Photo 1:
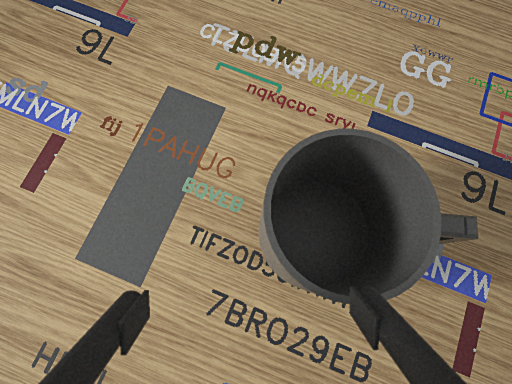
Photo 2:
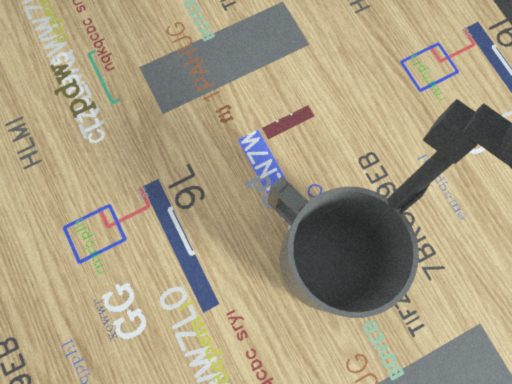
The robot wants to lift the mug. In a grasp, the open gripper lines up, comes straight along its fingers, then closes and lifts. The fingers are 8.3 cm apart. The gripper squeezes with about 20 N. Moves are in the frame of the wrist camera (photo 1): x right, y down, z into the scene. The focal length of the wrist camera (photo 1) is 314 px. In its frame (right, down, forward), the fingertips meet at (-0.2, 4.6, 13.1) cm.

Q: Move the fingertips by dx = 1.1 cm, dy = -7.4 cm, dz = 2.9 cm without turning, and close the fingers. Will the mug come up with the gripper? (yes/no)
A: no

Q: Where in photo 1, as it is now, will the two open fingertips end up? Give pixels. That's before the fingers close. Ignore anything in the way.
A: (190, 136) and (353, 135)

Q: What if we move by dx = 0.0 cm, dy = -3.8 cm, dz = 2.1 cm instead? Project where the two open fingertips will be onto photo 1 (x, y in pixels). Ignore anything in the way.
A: (165, 207) and (336, 206)

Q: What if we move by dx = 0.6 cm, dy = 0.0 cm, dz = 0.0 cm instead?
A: (163, 303) and (362, 299)

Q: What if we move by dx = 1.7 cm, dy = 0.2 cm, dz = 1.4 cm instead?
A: (196, 296) and (376, 293)

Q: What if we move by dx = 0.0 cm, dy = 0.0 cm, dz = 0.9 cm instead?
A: (156, 296) and (343, 292)
